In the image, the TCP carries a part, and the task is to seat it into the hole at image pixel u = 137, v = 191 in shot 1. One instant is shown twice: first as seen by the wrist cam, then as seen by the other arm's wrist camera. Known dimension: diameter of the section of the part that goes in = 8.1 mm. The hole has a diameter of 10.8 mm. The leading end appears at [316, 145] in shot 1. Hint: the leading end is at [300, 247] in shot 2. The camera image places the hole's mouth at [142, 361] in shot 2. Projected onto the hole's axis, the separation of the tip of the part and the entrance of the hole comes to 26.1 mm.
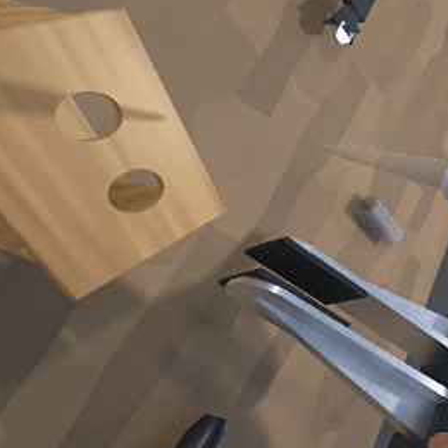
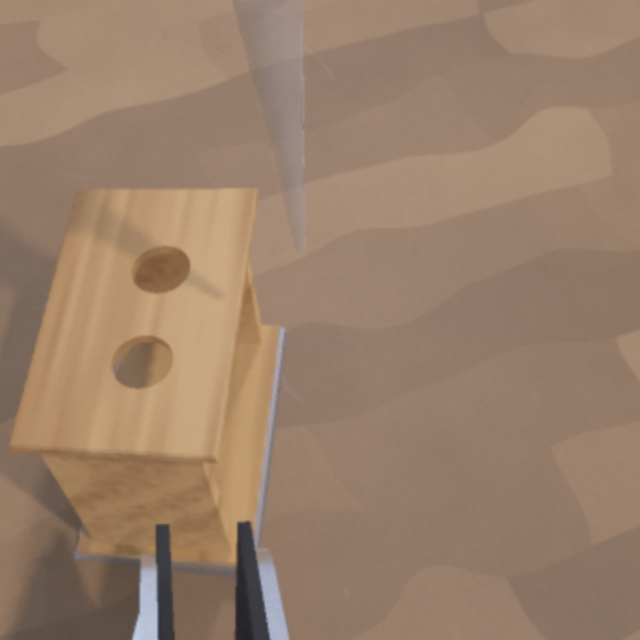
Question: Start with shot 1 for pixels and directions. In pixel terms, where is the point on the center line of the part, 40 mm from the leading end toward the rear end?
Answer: [441, 174]

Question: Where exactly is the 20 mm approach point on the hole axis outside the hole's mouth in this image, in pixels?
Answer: [199, 211]

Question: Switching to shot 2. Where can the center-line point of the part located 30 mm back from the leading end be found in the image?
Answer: [277, 76]

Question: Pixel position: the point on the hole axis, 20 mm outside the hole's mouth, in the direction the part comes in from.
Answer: [114, 289]

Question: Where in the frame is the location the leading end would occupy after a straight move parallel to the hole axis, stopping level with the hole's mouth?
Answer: [311, 349]

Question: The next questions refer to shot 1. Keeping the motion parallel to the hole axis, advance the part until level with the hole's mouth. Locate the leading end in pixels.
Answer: [243, 126]

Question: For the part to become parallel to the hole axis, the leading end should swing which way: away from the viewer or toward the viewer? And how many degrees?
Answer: toward, 2°

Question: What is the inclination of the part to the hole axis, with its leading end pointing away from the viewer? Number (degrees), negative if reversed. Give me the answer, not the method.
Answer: 2

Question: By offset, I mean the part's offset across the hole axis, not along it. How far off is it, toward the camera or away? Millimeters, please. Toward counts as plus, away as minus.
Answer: -16.8 mm

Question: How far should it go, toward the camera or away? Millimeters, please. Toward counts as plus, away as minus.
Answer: +16.8 mm
